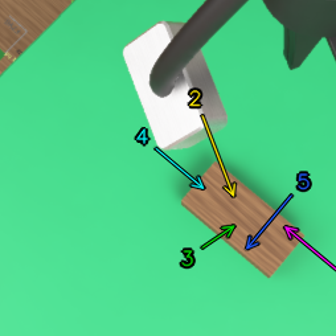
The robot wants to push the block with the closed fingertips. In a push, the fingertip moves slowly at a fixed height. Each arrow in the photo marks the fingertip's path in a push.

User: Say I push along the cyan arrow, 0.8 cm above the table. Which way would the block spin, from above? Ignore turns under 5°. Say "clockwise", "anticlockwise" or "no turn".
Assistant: no turn
